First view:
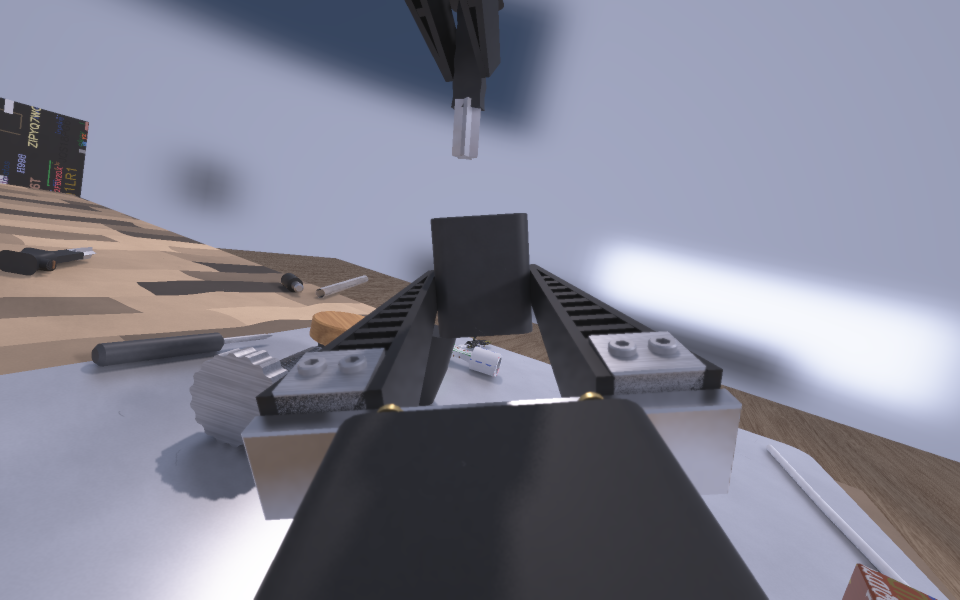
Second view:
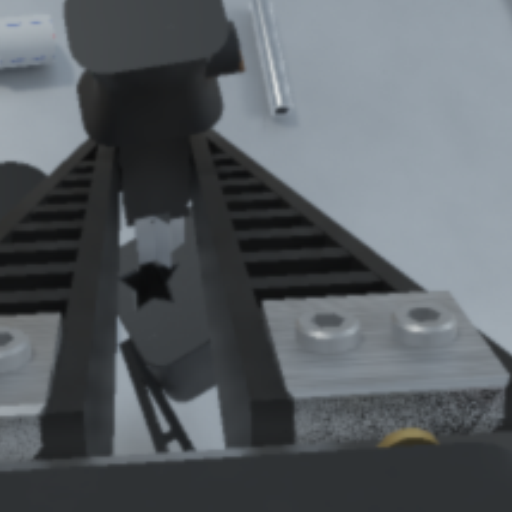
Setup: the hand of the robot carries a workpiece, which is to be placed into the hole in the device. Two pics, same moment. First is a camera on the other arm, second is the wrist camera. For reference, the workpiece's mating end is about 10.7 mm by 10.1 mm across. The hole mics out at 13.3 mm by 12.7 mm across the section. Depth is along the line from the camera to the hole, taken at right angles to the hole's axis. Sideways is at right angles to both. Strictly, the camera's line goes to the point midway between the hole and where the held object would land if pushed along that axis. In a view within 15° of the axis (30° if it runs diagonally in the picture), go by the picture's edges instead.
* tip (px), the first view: (464, 157)
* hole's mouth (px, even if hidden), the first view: (458, 218)
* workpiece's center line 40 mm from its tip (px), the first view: (471, 55)
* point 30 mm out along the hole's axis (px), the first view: (453, 145)
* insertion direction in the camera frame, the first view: [0.06, 0.99, 0.15]
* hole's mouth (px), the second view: (149, 281)
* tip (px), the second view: (158, 247)
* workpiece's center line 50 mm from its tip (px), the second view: (151, 128)
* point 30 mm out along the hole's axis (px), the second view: (130, 240)
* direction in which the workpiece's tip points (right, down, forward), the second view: [0.00, 0.44, 0.90]
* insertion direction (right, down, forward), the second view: [0.10, 0.36, 0.93]
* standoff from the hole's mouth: 24.5 mm
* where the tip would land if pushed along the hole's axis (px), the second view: (171, 280)
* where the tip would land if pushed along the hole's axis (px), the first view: (468, 217)
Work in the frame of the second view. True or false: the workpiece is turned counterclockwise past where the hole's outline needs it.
False
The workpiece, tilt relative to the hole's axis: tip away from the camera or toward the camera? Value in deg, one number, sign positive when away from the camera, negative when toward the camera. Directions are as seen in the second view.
-2.3
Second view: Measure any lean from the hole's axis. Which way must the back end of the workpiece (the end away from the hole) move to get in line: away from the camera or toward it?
Toward it
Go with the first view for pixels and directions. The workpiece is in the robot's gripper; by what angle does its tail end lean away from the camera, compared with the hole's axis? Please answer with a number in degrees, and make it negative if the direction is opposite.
1.1
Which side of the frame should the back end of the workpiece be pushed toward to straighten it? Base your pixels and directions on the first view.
Left
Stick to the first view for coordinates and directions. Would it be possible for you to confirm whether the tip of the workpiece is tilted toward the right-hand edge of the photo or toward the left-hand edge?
It is tilted toward the left-hand edge.
